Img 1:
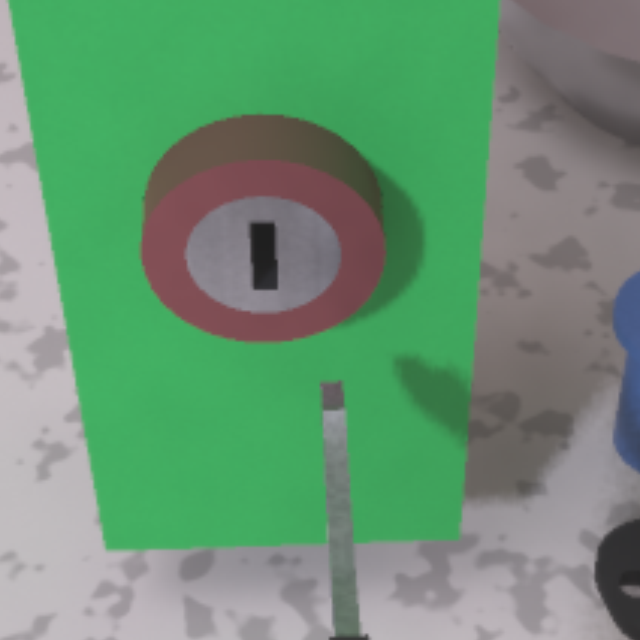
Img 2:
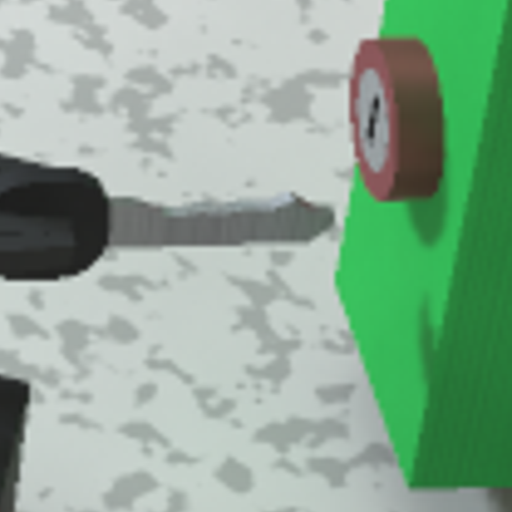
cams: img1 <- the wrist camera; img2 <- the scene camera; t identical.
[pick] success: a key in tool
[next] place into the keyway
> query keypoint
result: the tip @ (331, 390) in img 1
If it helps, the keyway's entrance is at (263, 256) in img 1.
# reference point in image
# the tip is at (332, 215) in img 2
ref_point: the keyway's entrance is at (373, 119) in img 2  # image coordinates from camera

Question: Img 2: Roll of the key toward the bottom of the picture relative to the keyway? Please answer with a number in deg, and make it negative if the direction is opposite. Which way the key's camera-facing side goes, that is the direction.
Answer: -1
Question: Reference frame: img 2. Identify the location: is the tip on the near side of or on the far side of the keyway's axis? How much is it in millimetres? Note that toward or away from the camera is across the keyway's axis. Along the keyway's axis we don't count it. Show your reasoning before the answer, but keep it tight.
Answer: Img 2: tip at (332, 215), keyway at (373, 119)
Img 1: tip at (331, 390), keyway at (263, 256)
Let g be the gap along the axis, d the offset away from img 2's camera, and s the offset downward in img 2
s ≈ 12.7 mm
In img 2 it looks 6.3 mm out along the axis: 0.96 g + 0.28 d = 6.3
In img 1 it looks 6.3 mm across the axis (right is positive): -0.71 d + 0.71 s = 6.3
Solving: g = 5.4 mm, d = 3.8 mm
Answer: 3.8 mm to the far side
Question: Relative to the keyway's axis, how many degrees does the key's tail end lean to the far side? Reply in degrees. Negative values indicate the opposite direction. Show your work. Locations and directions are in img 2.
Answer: If it were straight, the key would be seen about 75° from end-on
It's seen about 74° from end-on
Its tail end leans 75 - 74 = 1° to the near side, so its tip points to the far side
Answer: -1
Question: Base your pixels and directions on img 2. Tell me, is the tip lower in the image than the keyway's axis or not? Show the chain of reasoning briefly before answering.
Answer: Tip at (332, 215), keyway at (373, 119)
Gap along the axis ≈ 5.5 mm
Pushed straight in, it lands at (372, 214)
Its miss has a component of 94.9 px toward the bottom of the picture
Scale that way ≈ 7.44 px/mm
Offset = 94.9 / 7.44 = 12.8 mm
Answer: yes
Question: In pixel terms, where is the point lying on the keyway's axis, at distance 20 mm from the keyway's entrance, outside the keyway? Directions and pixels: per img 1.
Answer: (264, 420)
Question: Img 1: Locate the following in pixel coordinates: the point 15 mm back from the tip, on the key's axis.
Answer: (339, 514)
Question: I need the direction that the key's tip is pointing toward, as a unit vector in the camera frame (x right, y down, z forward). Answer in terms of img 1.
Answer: [-0.06, -0.71, 0.70]
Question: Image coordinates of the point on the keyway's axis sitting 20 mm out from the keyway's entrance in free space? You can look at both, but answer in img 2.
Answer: (226, 123)
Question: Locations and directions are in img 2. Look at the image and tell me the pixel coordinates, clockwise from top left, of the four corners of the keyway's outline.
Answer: (375, 91), (379, 102), (371, 148), (366, 136)
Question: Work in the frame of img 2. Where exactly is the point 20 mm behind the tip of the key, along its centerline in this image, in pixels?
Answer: (186, 219)
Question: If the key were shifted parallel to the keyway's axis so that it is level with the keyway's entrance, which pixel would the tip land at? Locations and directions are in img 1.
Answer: (330, 348)
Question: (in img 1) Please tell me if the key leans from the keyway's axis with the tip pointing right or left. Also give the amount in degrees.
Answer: 1° left
